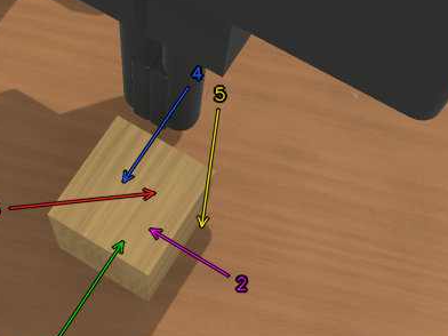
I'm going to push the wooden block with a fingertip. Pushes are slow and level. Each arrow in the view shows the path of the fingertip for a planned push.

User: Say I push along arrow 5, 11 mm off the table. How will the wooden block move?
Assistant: It slides, and turns clockwise by about 35° (seen from above).
